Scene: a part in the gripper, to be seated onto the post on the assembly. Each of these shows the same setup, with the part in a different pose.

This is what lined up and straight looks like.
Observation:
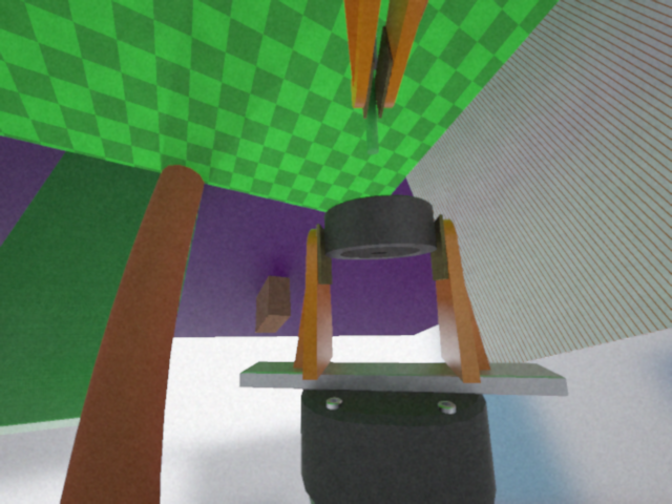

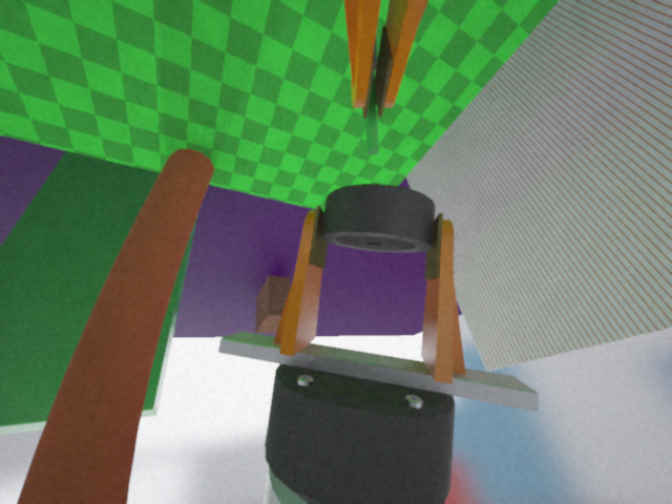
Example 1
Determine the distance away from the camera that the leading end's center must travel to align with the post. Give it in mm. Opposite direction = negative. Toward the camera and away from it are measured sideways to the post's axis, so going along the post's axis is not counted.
1
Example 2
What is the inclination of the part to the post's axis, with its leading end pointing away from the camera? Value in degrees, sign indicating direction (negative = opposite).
0
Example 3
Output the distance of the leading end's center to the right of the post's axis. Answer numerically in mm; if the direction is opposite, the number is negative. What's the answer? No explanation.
1
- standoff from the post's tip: 24 mm

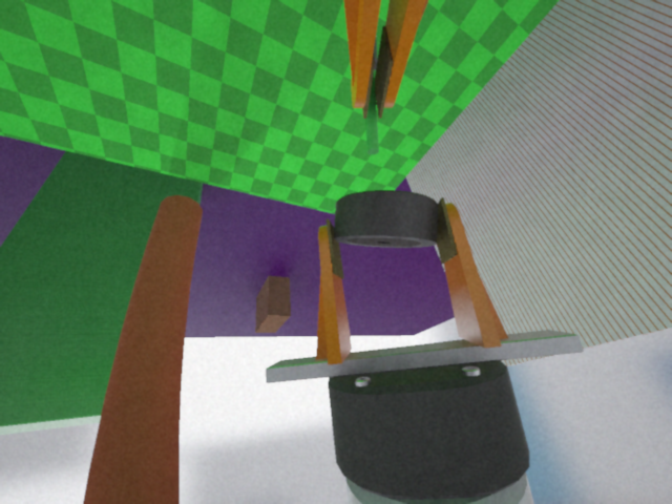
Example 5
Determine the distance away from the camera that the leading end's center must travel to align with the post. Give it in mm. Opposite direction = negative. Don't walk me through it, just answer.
-7
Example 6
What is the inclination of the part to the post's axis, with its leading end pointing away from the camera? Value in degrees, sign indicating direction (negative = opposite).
-3
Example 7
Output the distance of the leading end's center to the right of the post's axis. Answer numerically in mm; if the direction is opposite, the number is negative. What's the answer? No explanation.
4
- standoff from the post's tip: 22 mm

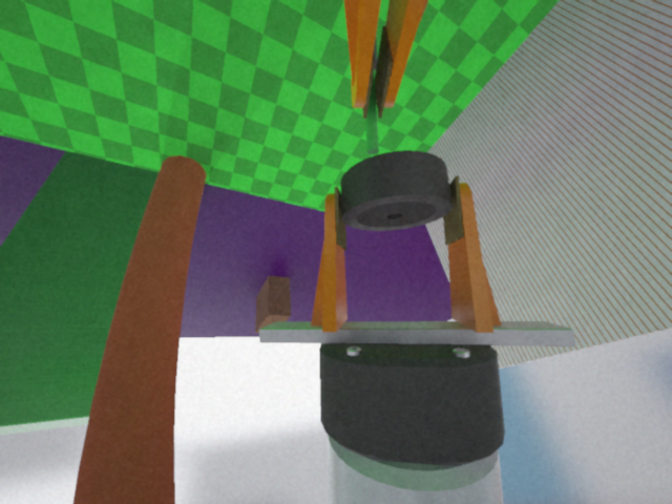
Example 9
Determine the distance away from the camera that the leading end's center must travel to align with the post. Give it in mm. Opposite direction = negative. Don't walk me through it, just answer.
-2
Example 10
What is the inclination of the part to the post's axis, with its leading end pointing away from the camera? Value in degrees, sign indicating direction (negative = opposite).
3
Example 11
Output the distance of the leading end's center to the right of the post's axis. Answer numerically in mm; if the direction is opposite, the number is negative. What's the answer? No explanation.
7
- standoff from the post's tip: 12 mm

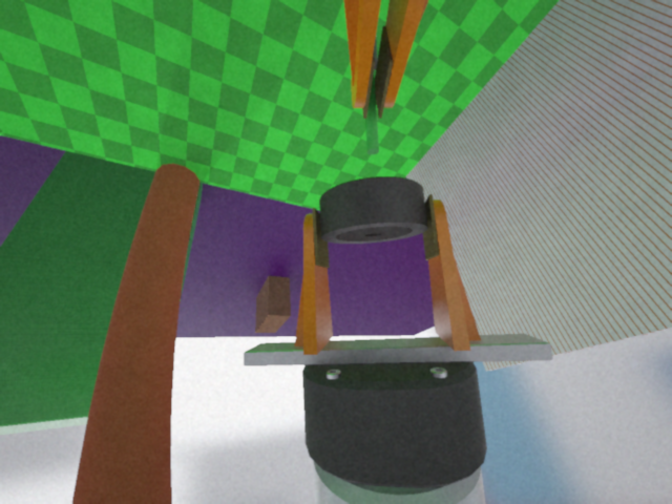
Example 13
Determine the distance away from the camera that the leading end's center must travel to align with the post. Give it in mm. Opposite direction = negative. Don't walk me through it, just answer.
-2
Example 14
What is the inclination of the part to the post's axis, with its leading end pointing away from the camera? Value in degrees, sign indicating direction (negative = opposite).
-1
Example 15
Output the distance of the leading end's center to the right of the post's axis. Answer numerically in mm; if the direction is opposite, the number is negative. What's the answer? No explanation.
-2
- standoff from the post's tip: 19 mm
